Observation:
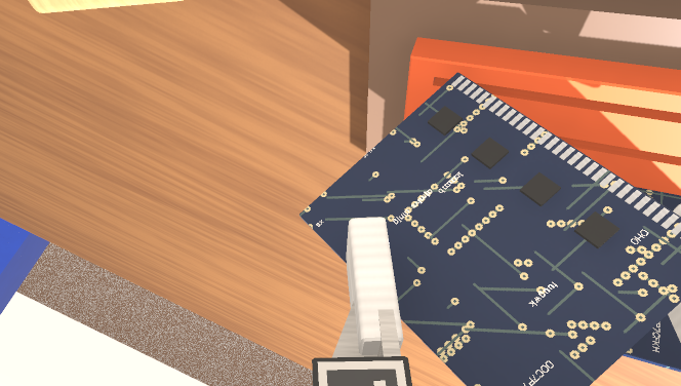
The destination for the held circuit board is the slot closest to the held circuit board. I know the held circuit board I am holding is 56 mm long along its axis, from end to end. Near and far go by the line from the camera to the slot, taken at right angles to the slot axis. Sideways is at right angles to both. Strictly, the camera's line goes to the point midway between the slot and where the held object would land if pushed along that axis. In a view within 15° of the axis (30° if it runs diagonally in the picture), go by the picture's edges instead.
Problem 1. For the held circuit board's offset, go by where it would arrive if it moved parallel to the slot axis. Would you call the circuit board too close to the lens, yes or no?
Yes

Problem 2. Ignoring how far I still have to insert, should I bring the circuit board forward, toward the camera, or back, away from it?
I should bring it back.

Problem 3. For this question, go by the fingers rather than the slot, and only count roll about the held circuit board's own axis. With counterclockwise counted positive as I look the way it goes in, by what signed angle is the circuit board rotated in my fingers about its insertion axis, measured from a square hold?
20.6°

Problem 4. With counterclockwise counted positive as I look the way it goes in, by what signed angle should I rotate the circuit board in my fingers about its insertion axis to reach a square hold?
-20.6°

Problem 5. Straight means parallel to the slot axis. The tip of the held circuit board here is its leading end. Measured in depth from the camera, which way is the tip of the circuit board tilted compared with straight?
Toward the camera

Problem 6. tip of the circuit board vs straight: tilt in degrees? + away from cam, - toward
-9.4°

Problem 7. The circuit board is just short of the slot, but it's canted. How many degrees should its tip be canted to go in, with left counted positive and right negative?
+33.7°

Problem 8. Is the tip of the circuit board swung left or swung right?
It's swung right.

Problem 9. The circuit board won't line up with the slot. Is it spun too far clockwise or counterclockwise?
It's spun 2.0° too far counterclockwise.

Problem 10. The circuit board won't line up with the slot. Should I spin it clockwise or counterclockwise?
Spin it 2.0° clockwise.
